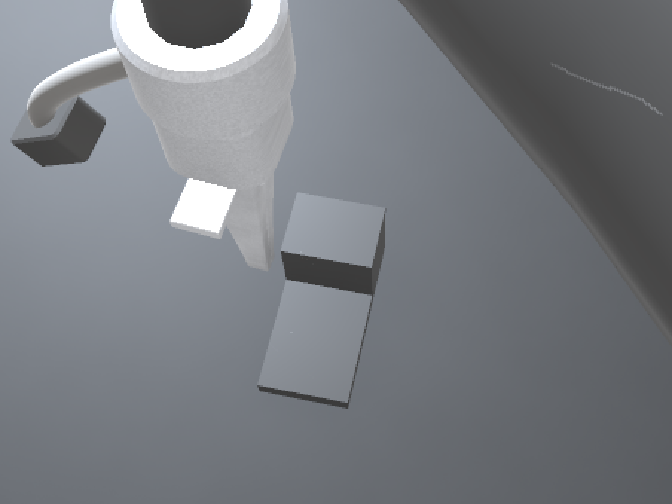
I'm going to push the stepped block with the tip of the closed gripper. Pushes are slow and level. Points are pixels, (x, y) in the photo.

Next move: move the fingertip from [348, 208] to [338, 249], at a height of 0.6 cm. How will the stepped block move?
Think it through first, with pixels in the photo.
In the photo, it goes mostly down.
The center of mass is at [330, 274]. Projected to the push's height, it's at [331, 283].
The push's line passes through the center of mass.
Pushing down, through the center of mass, slides it with almost no turn.
Answer: It slides along with almost no turn.
